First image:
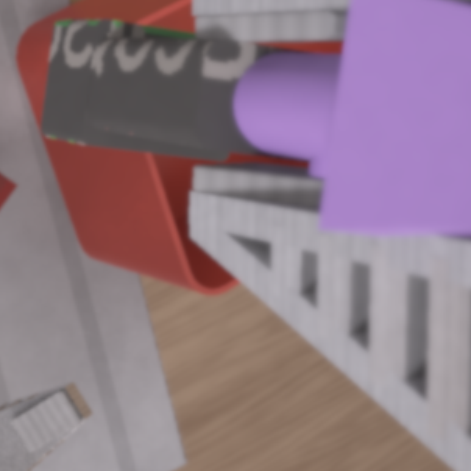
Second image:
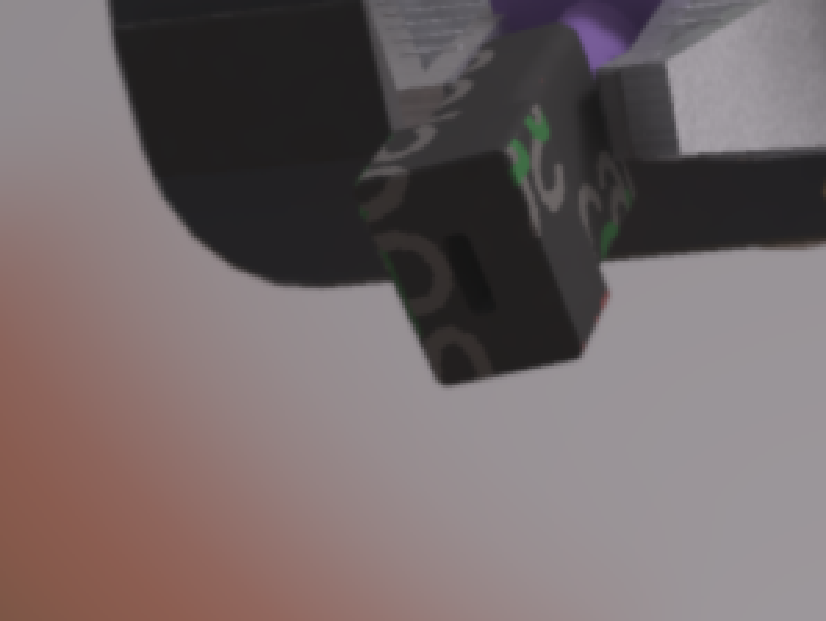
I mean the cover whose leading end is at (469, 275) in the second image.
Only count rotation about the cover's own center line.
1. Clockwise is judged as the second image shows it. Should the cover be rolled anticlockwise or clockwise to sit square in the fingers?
clockwise
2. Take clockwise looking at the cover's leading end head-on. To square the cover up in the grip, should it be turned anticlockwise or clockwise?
clockwise
